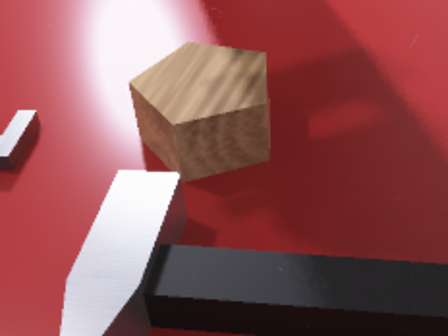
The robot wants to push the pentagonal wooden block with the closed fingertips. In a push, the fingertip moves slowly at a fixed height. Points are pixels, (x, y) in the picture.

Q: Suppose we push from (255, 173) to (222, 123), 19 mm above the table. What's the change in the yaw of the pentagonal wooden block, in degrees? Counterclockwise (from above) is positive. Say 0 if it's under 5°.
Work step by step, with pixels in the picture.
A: In the picture, it goes mostly up.
The center of mass is at (208, 107).
The push's line passes through the center of mass.
Pushing up, through the center of mass, slides it with almost no turn.
Answer: 0
